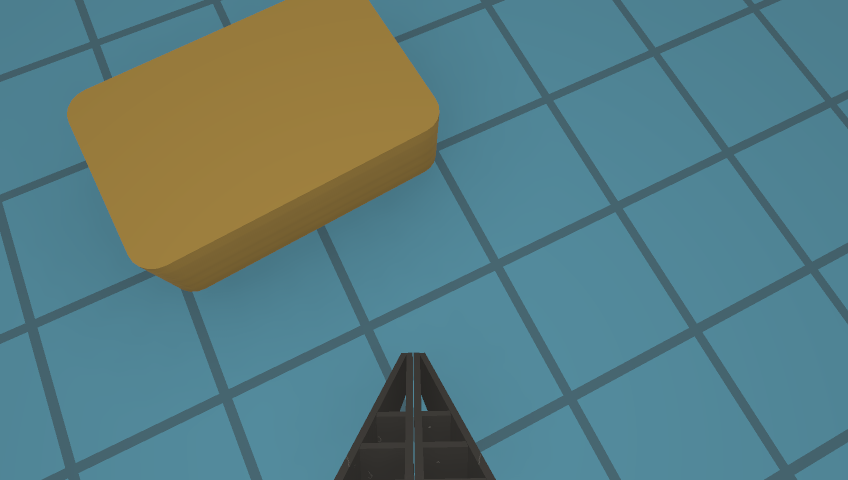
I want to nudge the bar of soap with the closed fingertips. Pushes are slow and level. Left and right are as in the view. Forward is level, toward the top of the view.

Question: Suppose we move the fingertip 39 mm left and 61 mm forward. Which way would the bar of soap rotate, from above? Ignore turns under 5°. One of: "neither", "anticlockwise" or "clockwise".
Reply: neither

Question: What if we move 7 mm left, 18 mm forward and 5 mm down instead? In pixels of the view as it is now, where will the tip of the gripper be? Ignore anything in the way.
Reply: [390, 307]

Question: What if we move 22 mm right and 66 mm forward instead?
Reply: [486, 147]
